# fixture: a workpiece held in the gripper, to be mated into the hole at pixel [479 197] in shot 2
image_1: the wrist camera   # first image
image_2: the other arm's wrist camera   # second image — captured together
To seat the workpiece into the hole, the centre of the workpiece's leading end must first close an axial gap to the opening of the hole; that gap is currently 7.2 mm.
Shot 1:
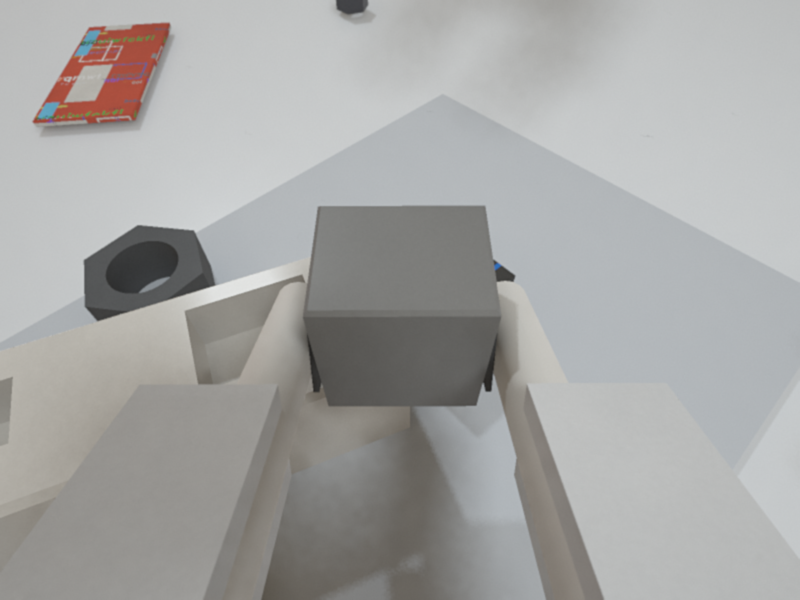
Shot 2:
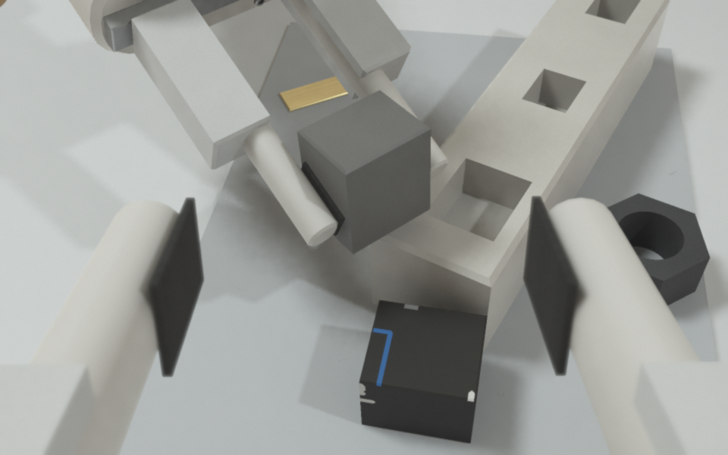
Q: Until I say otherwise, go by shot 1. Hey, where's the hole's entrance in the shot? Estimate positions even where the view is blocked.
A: (255, 328)
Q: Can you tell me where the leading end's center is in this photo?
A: (402, 356)
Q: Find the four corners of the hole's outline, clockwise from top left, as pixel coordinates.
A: (184, 310), (302, 274), (330, 347), (199, 392)
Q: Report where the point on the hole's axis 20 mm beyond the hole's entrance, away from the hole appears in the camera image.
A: (234, 280)
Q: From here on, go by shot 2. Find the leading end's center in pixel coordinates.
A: (369, 211)
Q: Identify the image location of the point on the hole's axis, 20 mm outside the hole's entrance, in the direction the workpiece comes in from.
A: (483, 156)
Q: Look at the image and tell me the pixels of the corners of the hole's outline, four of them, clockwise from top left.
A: (466, 158), (532, 182), (493, 241), (424, 213)
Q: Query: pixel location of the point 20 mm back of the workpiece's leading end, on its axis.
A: (366, 168)
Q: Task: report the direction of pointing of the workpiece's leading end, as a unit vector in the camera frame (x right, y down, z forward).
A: [0.06, 0.69, 0.73]
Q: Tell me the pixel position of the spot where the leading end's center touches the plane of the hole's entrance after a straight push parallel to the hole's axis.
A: (369, 225)
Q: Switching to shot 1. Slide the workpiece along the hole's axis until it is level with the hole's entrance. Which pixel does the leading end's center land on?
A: (402, 371)
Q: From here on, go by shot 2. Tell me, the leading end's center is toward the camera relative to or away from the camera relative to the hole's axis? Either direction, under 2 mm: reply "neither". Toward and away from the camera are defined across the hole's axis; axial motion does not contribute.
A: toward
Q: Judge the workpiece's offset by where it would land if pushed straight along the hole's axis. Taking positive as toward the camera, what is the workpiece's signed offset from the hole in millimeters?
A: +15.7 mm
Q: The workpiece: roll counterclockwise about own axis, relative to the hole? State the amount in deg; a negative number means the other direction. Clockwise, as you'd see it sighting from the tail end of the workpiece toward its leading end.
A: -22
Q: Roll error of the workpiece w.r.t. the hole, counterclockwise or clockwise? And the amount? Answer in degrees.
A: clockwise, 22 deg
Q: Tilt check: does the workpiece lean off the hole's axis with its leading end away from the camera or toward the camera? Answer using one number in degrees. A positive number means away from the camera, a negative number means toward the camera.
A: -1
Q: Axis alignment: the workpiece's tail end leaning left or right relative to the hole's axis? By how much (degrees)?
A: left, 1 deg
